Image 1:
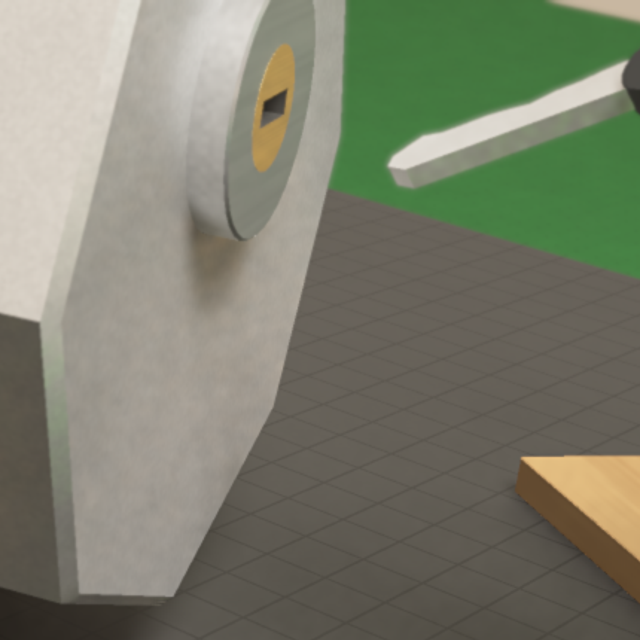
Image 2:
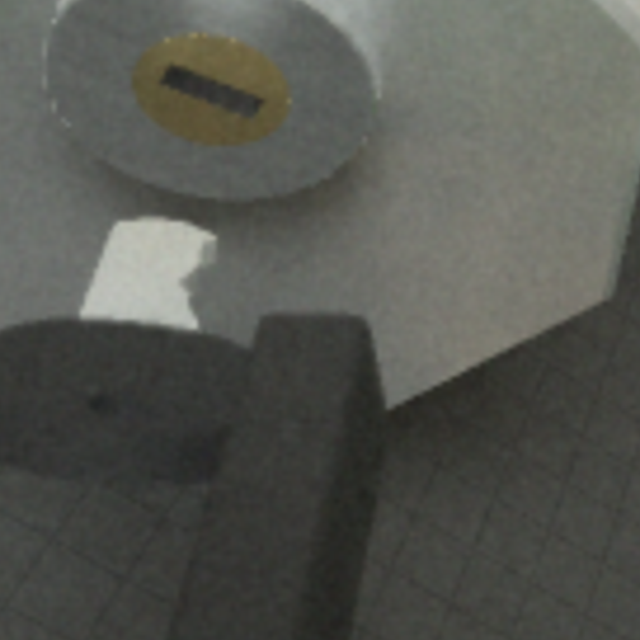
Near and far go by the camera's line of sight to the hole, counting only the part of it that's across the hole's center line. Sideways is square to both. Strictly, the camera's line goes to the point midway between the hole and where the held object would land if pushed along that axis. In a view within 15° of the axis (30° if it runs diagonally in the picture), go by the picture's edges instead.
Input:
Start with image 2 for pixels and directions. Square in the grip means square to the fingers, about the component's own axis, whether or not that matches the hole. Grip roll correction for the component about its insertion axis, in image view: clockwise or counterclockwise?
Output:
counterclockwise

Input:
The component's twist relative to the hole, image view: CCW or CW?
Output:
CCW

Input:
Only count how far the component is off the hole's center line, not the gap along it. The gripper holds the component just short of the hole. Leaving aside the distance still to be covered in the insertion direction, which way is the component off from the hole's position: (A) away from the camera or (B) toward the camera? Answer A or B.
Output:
A

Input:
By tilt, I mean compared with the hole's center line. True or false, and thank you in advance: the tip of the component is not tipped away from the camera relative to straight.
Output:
False

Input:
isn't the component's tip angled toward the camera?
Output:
no
